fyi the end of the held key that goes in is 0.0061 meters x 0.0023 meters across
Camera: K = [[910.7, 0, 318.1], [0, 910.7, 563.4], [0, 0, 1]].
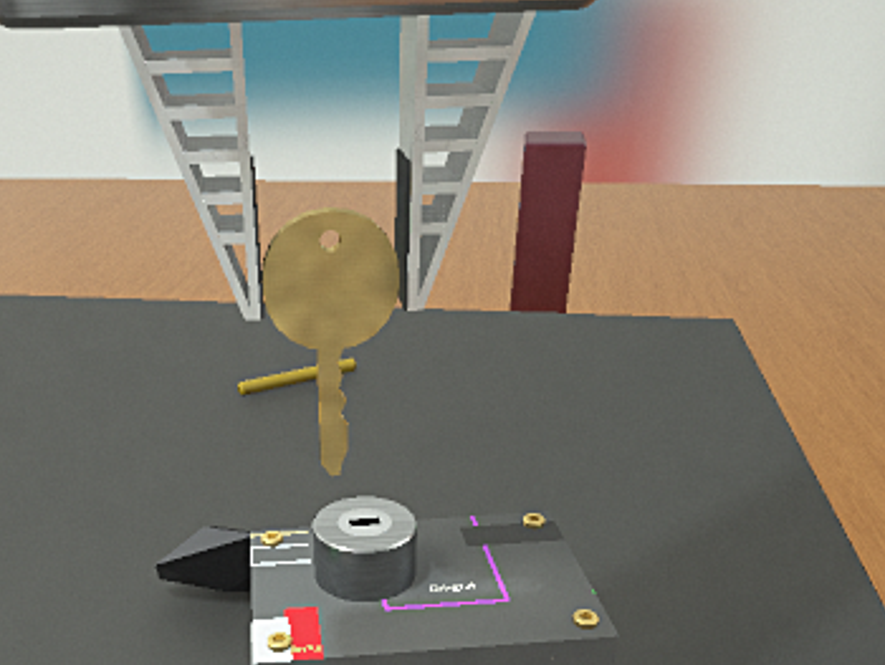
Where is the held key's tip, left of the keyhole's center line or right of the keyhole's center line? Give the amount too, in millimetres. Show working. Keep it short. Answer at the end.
Tip at x=334, y=473, keyhole at x=364, y=522
Gap along the axis ≈ 11.5 mm
Pushed straight in, it lands at x=335, y=518
Its miss has a component of 28.7 px left
Scale that way ≈ 4.43 px/mm
Offset = 28.7 / 4.43 = 6.5 mm
Final answer: Left, 6.5 mm

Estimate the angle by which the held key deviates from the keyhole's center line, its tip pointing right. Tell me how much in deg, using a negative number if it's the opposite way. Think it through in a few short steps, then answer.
Tip at x=334, y=473
50 mm back along its center line: x=329, y=239
If it were straight, that would be at x=329, y=239
The difference has a component of 0.0 px left
At about 5.29 px/mm, that's 0.0 / 5.29 = 0.0 mm
Its upper end leans asin(0.0 / 50) = 0° that way
Final answer: 0
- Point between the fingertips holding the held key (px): x=331, y=304
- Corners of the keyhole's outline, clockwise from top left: x=348, y=519, x=378, y=517, x=380, y=524, x=350, y=526
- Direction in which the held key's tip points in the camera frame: [0.03, 0.83, 0.56]
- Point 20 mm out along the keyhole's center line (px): x=364, y=441
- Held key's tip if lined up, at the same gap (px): x=364, y=477
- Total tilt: 0°
